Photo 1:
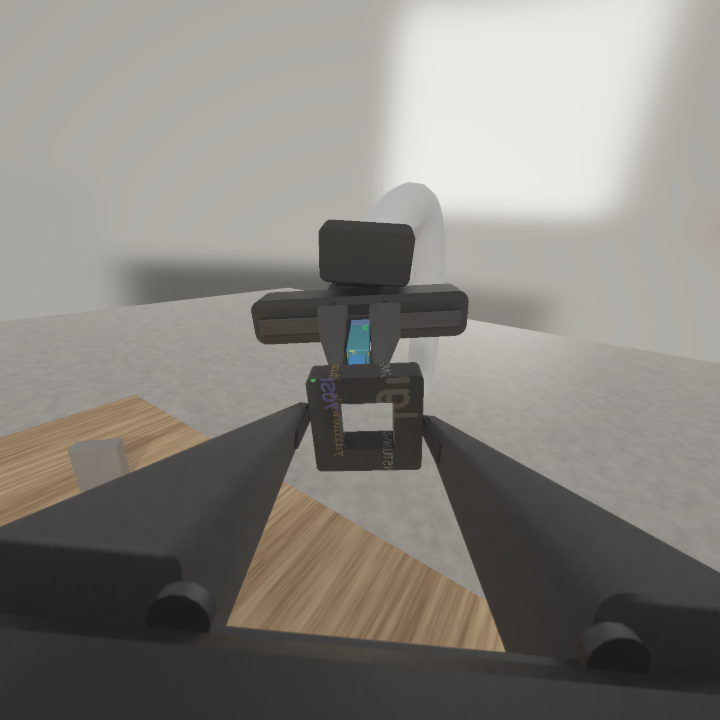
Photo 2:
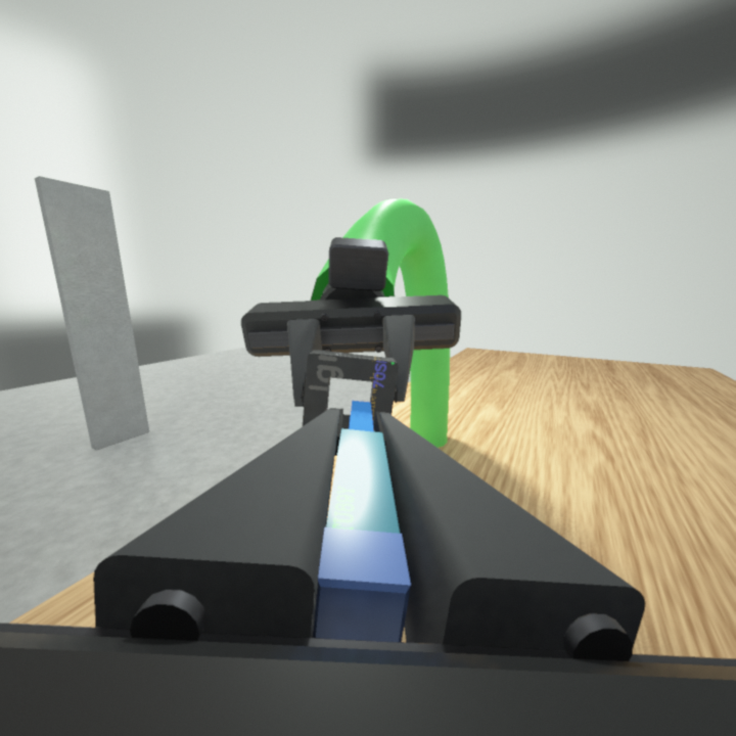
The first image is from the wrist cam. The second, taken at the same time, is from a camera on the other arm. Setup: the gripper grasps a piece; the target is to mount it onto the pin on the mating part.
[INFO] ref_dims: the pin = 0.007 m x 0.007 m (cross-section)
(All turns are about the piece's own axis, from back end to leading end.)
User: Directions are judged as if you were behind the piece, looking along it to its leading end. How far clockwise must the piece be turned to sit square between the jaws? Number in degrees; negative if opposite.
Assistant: +9

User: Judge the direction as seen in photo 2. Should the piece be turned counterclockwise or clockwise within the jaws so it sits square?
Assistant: counterclockwise

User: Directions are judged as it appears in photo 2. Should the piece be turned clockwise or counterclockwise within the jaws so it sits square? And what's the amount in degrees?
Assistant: counterclockwise, 9°

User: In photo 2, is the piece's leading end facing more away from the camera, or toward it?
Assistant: toward
